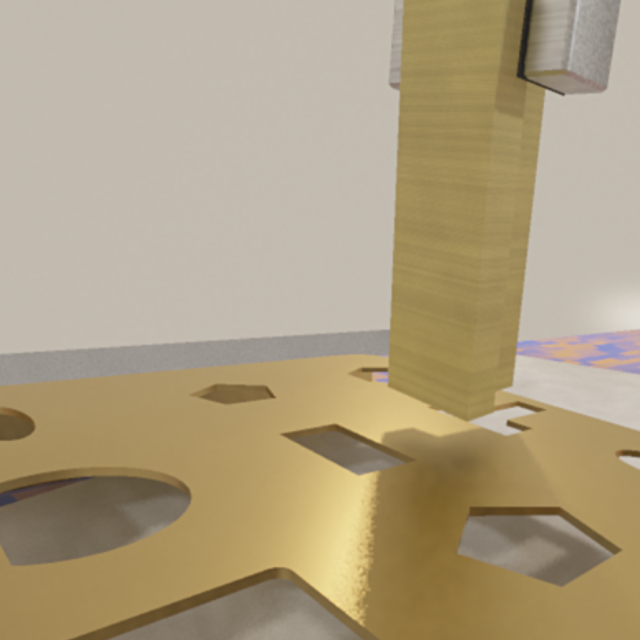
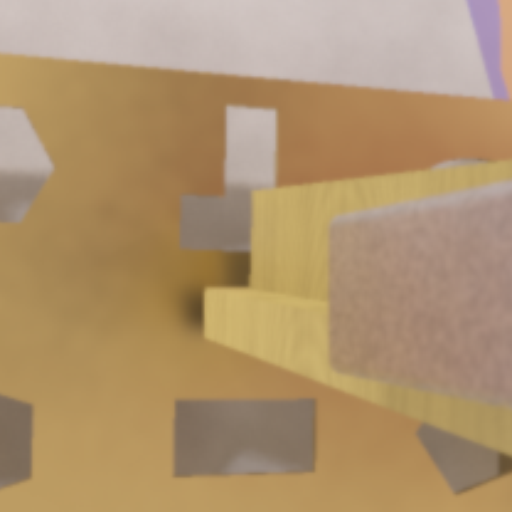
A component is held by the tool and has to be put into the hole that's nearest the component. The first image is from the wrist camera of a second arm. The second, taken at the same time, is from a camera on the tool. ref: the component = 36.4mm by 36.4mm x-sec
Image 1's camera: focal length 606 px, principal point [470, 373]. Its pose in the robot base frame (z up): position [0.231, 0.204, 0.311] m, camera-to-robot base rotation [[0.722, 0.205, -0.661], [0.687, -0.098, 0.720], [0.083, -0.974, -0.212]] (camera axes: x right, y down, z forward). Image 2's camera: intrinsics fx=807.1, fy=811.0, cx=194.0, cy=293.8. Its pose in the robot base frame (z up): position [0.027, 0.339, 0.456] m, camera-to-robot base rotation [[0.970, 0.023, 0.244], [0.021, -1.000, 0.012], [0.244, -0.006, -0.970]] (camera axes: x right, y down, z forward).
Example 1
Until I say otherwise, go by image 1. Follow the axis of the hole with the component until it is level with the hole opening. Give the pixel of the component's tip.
[461, 424]

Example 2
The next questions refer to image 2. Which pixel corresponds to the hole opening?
[251, 178]

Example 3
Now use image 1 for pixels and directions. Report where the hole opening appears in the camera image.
[500, 412]

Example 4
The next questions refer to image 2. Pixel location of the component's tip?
[273, 264]

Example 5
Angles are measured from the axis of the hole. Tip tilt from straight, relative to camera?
3° toward the camera.

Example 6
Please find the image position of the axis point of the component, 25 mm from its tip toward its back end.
[318, 268]

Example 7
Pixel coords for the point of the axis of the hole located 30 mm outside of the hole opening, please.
[292, 160]

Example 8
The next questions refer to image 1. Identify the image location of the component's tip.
[464, 391]

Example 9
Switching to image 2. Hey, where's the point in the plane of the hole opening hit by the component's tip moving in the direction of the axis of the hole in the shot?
[258, 266]

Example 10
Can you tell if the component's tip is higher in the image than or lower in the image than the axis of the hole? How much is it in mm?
Lower, 22.8 mm

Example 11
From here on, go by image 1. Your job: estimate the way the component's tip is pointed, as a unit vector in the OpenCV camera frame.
[-0.08, 0.94, 0.32]

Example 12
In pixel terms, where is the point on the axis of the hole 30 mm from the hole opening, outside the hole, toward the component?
[508, 332]

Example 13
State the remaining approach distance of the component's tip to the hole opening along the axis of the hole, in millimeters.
11.4 mm
